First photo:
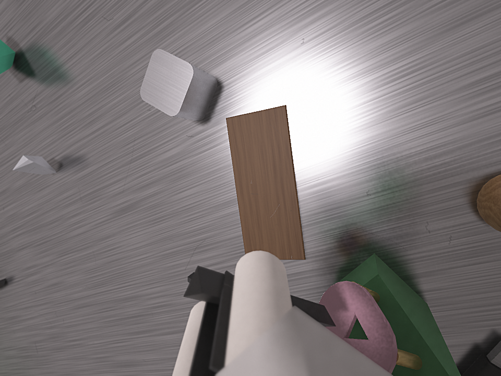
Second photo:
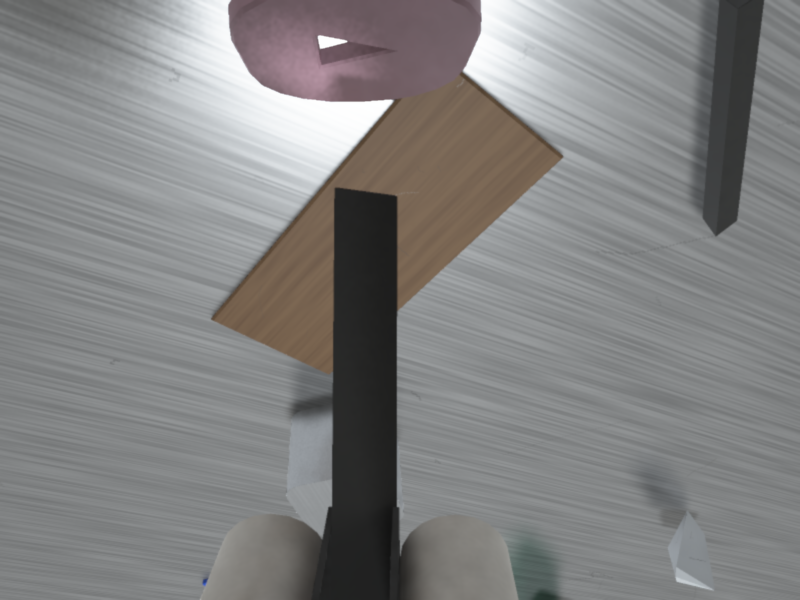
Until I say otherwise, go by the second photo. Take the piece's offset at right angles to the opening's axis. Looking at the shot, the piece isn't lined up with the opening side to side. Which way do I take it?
Left

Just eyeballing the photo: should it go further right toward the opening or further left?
It should go further left.

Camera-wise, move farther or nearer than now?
Nearer

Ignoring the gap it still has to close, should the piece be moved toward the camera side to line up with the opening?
Yes

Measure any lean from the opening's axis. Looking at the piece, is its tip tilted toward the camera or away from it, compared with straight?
away

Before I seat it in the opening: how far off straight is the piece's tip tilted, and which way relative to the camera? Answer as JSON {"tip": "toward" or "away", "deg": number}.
{"tip": "away", "deg": 6}

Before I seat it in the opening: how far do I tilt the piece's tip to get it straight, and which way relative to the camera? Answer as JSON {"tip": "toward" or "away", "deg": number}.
{"tip": "toward", "deg": 6}

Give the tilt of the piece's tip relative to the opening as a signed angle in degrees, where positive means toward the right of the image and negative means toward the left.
+3°

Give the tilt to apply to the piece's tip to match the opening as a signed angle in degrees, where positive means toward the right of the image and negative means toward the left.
-3°
